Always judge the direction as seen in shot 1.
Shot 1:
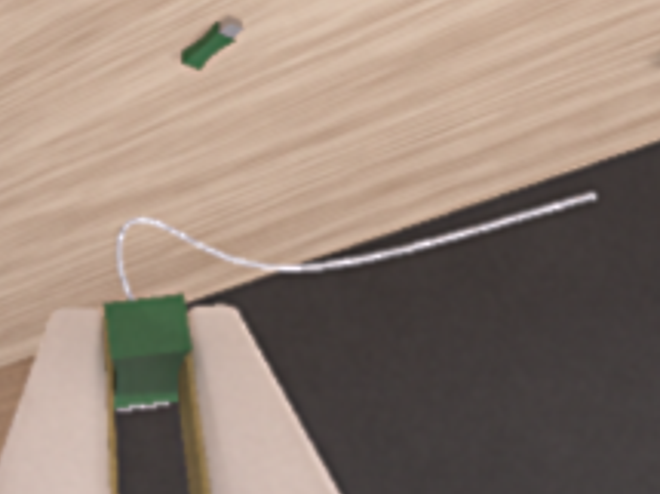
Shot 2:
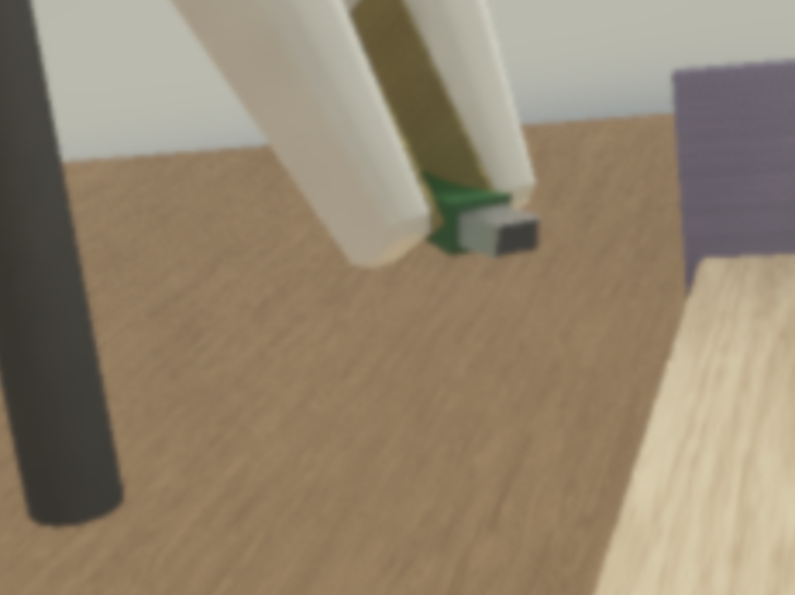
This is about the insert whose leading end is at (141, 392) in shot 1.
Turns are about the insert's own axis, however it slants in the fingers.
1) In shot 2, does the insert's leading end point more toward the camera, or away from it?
toward
